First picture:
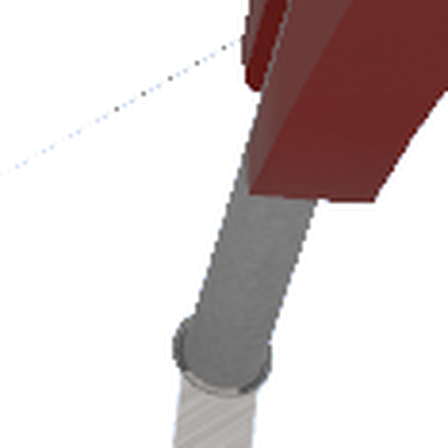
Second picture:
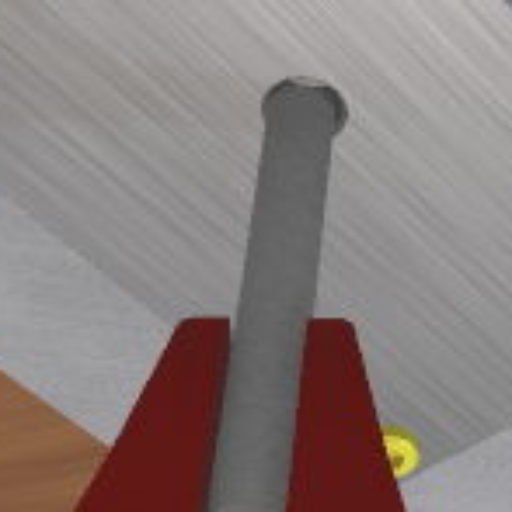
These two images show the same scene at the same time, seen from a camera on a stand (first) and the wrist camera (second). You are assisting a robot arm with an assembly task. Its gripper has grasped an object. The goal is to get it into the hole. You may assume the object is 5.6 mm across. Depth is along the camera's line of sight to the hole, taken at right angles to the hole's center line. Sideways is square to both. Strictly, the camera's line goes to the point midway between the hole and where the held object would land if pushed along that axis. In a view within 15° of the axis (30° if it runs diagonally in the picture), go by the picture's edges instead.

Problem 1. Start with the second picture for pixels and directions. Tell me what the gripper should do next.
It's lined up and straight, so slide it straight in.
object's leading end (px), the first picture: (223, 354)
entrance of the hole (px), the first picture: (222, 352)
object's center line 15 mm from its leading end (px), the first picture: (261, 236)
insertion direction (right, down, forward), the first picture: [-0.01, 0.64, 0.77]
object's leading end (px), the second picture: (301, 112)
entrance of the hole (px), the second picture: (304, 111)
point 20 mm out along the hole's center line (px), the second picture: (283, 274)
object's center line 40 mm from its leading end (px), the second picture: (255, 475)
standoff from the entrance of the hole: 0.2 mm
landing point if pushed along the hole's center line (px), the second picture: (301, 111)
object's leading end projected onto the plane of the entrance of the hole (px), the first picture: (222, 355)
